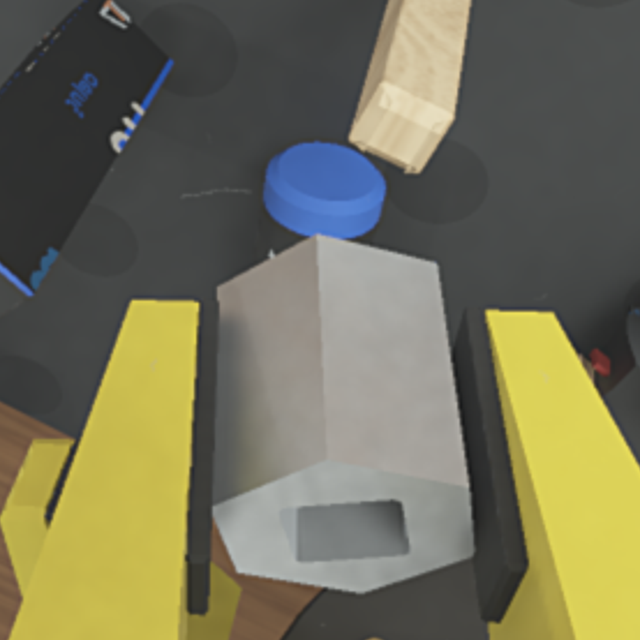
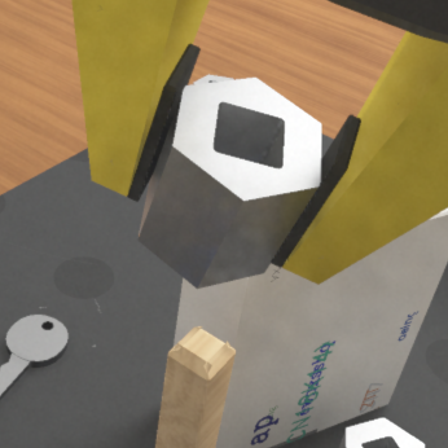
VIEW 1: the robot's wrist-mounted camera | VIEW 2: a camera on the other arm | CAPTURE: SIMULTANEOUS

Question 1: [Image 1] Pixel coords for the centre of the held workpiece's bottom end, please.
(333, 311)

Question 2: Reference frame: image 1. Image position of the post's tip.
(398, 137)

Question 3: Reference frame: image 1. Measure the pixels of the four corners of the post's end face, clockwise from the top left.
(383, 97), (444, 126), (413, 175), (354, 147)

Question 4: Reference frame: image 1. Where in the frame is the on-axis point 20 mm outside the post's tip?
(376, 238)

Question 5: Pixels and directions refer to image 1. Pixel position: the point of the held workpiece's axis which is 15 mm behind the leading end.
(341, 449)

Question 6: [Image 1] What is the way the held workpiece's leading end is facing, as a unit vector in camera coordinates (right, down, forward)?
[0.02, -0.71, 0.70]

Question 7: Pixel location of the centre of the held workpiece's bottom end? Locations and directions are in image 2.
(204, 227)

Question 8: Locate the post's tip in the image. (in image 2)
(203, 345)

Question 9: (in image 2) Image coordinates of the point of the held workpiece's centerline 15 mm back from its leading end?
(233, 169)

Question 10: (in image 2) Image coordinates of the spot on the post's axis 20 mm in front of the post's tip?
(217, 265)

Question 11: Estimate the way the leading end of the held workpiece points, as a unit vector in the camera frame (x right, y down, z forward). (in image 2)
[-0.23, 0.61, 0.76]

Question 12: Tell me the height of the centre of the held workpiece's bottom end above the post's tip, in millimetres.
29.2

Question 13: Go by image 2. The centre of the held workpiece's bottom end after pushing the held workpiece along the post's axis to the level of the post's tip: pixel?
(185, 350)

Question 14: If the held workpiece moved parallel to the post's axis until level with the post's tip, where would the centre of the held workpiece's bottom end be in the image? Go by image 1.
(373, 151)

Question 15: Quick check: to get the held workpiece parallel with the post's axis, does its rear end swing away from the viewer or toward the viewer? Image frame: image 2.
Away

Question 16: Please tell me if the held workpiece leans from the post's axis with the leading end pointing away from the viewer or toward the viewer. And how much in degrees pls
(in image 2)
13° away

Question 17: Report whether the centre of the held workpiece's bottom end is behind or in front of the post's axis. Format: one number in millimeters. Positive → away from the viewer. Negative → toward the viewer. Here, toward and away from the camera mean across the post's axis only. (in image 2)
-2.1

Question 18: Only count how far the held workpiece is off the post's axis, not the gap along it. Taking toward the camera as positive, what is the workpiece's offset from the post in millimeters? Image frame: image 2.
2.1 mm

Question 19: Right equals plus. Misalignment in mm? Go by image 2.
-3.0 mm

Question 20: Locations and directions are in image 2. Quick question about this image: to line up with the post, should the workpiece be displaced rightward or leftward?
It should be displaced rightward.

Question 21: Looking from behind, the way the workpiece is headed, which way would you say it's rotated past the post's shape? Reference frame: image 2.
Counterclockwise.

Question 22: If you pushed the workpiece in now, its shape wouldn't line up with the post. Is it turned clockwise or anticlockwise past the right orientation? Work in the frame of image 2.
It's turned anticlockwise past it.

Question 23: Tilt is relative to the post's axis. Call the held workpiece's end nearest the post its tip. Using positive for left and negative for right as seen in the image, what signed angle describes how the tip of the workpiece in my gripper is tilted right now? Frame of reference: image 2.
11°

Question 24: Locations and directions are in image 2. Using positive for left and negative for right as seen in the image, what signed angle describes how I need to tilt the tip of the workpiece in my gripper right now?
-11°

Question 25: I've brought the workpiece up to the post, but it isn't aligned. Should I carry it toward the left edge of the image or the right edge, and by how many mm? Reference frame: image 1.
The right edge, 2.5 mm

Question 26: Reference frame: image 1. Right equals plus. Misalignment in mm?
-2.5 mm
